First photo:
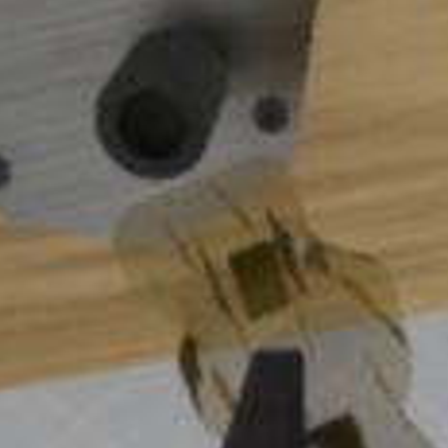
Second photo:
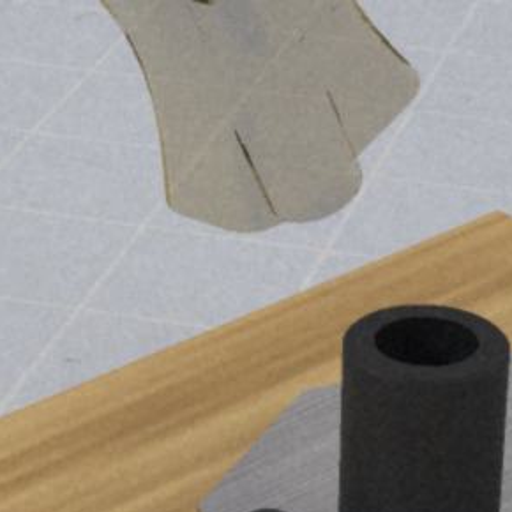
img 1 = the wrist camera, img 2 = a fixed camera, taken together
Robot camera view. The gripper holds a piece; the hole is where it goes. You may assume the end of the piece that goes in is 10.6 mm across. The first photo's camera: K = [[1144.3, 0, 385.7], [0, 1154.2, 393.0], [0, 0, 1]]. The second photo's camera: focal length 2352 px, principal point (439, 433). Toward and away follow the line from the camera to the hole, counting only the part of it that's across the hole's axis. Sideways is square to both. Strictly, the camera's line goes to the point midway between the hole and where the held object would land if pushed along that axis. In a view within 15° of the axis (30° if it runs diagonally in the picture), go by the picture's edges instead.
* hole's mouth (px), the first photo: (151, 126)
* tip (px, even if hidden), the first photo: (200, 217)
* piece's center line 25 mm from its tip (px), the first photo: (253, 289)
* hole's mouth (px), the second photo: (426, 341)
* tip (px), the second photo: (316, 191)
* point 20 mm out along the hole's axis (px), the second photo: (434, 173)
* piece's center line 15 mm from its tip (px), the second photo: (267, 80)
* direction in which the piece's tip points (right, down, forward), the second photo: [0.30, 0.69, 0.66]
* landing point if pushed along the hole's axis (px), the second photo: (314, 330)
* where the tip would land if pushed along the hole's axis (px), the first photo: (214, 175)
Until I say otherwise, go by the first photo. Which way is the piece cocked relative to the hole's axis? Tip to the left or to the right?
left
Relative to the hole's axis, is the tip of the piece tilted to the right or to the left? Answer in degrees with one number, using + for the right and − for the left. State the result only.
-22
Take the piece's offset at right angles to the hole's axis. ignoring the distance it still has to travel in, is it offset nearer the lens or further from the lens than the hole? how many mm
further from the lens, 3.2 mm
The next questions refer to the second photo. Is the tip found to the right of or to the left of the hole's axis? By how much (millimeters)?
12.3 mm left
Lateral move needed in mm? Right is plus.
12.3 mm
